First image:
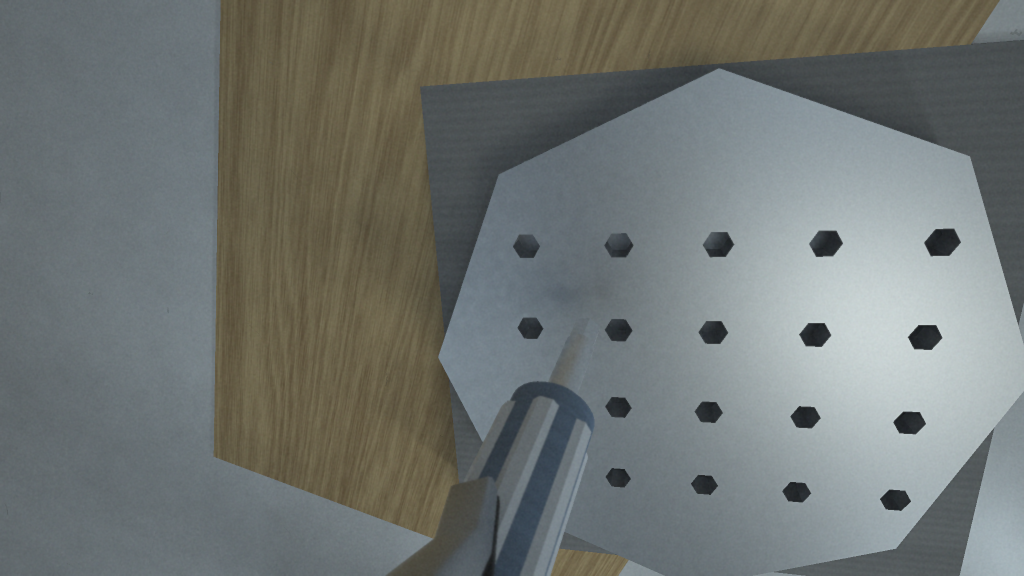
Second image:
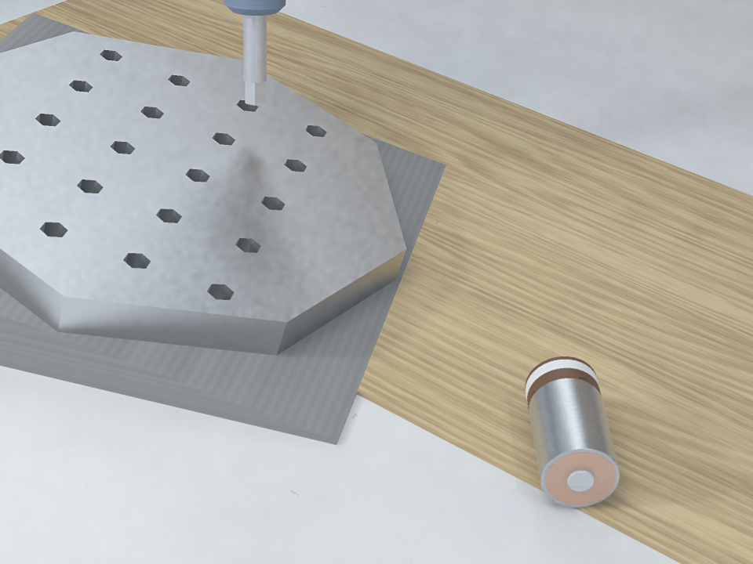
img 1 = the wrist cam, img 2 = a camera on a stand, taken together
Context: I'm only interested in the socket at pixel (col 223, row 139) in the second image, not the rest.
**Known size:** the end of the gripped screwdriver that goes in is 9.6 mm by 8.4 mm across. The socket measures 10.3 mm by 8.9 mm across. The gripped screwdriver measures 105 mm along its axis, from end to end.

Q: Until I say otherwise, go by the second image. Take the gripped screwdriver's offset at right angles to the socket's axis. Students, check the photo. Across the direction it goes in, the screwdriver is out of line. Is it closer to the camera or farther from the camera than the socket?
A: Farther

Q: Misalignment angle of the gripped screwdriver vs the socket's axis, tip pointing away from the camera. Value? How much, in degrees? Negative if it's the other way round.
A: -13.9

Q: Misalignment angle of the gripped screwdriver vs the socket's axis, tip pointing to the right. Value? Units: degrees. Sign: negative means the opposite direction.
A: 14.1

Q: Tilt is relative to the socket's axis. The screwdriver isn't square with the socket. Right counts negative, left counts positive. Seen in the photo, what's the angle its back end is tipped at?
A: 14.1°

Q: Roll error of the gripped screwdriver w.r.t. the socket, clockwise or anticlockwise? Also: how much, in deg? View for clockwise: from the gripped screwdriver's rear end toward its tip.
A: Anticlockwise, 14.1°
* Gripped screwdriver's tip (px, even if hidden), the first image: (587, 327)
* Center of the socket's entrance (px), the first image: (618, 330)
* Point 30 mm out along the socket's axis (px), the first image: (616, 364)
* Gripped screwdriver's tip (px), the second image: (255, 103)
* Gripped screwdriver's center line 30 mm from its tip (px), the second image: (255, 32)
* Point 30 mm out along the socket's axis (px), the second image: (238, 77)
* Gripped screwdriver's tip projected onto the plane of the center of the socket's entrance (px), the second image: (247, 134)
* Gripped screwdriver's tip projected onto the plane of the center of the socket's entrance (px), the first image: (590, 311)
